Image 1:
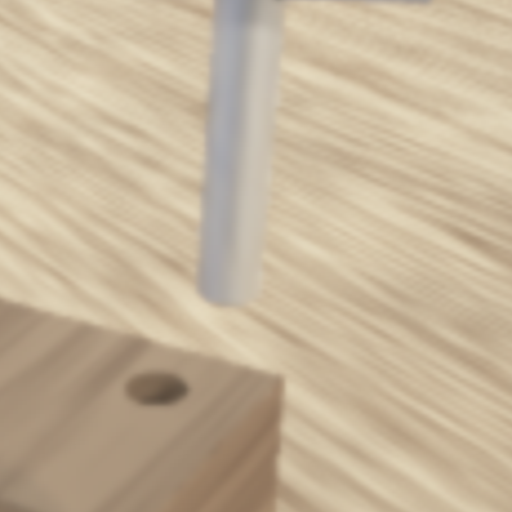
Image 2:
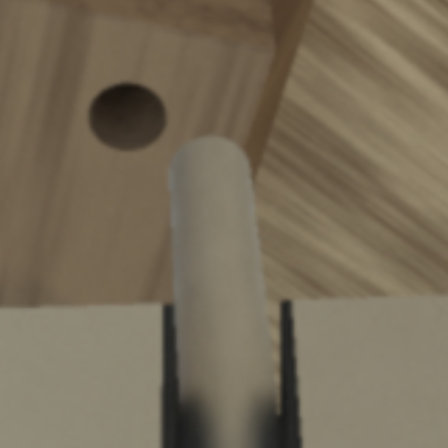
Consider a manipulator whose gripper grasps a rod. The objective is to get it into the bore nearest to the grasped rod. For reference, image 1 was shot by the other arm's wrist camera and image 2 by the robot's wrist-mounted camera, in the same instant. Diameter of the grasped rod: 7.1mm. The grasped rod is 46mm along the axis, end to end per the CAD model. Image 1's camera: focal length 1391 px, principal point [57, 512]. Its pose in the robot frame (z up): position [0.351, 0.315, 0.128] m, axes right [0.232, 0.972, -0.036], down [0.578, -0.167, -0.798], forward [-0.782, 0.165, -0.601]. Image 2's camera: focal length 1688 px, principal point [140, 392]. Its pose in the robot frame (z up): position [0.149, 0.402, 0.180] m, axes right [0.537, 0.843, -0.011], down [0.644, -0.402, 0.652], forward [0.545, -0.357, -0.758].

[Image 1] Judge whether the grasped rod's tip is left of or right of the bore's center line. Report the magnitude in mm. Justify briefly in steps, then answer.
Tip at [227, 297], bore at [156, 388]
Gap along the axis ≈ 11.9 mm
Pushed straight in, it lands at [223, 388]
Its miss has a component of 67.3 px right
Scale that way ≈ 8.68 px/mm
Offset = 67.3 / 8.68 = 7.8 mm
Answer: 7.8 mm right
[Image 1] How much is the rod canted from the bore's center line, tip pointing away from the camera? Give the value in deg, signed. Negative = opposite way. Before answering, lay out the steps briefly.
If it were straight, the rod would be seen about 62° from end-on
It's seen about 66° from end-on
Its tail end leans 66 - 62 = 4° farther from the camera, so its tip points closer to the camera
Answer: -4
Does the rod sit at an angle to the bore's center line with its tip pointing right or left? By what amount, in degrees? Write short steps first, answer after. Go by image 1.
Tip at [227, 297]
30 mm back along its center line: [248, 16]
If it were straight, that would be at [238, 22]
The difference has a component of 10.6 px right
At about 10.28 px/mm, that's 10.6 / 10.28 = 1.0 mm
Its tail end leans asin(1.0 / 30) = 2° that way, so its tip points left
Answer: 2 degrees left
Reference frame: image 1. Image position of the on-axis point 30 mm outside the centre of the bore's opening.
[158, 140]
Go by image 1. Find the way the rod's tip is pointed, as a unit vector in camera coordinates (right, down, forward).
[-0.01, 0.84, 0.54]
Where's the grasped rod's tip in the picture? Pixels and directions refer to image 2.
[209, 168]
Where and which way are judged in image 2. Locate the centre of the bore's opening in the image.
[127, 117]
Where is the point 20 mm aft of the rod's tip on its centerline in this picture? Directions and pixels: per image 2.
[219, 290]
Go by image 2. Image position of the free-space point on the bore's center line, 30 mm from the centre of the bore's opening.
[121, 312]
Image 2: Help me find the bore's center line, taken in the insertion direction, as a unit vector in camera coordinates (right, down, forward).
[0.01, -0.65, 0.76]
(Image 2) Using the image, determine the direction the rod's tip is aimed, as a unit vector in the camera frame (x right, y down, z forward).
[0.00, -0.59, 0.81]
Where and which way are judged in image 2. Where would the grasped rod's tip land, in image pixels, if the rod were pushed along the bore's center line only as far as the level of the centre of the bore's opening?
[206, 98]
